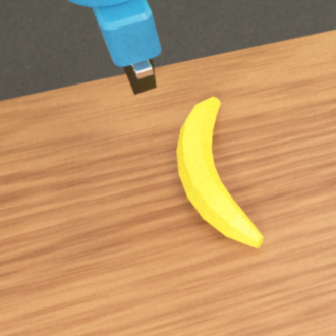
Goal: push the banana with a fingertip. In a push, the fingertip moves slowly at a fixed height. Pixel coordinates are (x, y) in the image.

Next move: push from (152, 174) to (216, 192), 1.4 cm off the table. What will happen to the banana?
It slides, and turns counterclockwise by about 20° (seen from above).
